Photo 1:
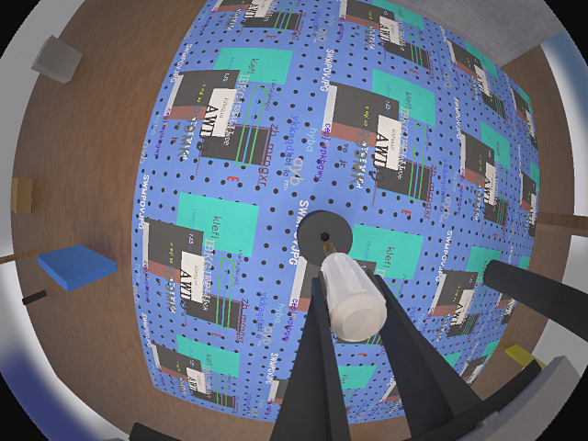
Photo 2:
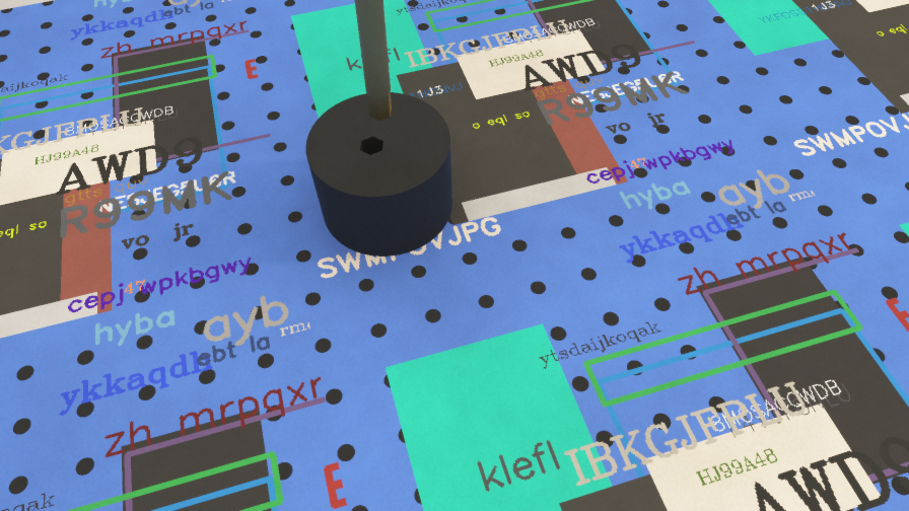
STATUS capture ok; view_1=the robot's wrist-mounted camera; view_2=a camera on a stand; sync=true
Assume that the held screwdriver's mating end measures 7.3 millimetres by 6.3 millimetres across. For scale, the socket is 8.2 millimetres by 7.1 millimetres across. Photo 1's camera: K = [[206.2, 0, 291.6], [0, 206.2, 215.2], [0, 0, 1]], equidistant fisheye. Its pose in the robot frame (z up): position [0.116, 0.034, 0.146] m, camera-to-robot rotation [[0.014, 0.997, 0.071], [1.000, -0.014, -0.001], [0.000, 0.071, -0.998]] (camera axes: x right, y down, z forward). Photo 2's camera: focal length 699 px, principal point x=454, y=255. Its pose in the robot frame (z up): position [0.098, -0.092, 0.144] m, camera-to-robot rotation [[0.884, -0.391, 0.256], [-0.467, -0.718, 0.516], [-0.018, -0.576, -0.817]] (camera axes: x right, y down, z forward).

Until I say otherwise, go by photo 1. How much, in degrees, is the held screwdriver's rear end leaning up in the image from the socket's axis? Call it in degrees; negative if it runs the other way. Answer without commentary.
-0.1
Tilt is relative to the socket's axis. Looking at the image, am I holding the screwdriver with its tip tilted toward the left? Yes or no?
No
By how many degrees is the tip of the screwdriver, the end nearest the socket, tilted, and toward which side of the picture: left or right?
4.2° to the right
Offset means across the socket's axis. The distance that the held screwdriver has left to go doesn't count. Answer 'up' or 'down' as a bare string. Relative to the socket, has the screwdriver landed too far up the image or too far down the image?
down
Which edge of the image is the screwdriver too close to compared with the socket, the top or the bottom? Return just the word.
bottom
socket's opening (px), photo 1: x=324, y=236
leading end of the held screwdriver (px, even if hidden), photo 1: x=327, y=245
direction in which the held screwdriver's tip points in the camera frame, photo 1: [0.07, -0.07, 0.99]
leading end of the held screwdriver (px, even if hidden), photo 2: x=380, y=113
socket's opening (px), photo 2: x=371, y=145
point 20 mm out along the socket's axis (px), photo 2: x=363, y=97
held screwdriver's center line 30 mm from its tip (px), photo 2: x=372, y=35
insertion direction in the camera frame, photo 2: [0.02, 0.58, 0.82]
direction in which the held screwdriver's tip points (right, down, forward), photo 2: [-0.02, 0.52, 0.85]
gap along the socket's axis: 11 mm
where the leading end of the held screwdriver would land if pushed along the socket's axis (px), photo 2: x=384, y=139
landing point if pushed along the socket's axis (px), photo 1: x=325, y=242
